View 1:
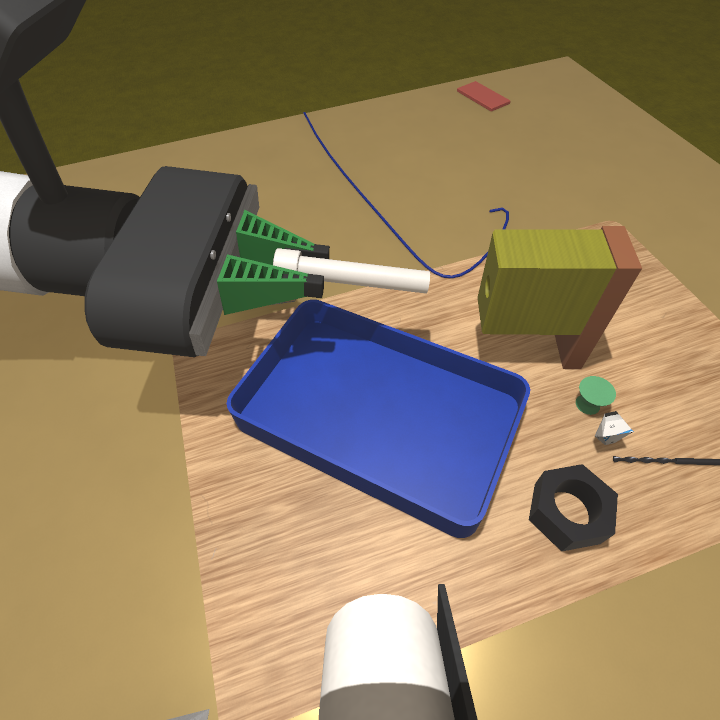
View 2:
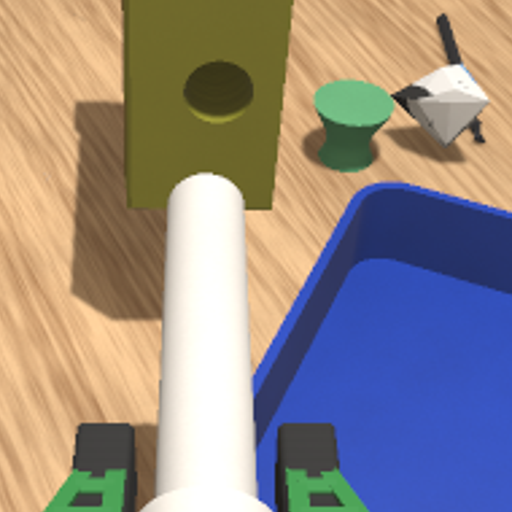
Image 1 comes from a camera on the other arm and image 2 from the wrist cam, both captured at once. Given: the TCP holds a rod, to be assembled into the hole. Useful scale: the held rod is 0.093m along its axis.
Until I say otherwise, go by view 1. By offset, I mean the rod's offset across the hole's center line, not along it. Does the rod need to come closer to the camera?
Yes.
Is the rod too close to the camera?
No.
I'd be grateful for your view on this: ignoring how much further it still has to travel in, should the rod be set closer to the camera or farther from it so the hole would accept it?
closer
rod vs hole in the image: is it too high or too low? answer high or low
high
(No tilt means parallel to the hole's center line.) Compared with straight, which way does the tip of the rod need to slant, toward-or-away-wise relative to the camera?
Toward the camera
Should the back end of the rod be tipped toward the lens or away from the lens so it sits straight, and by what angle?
Away from the lens, 3°
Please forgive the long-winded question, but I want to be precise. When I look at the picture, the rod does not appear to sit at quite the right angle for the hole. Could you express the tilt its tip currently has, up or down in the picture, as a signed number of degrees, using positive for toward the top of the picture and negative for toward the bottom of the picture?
-6°
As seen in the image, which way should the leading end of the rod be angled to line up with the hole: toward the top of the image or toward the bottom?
top
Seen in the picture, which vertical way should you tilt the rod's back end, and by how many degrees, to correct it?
Down, 6°
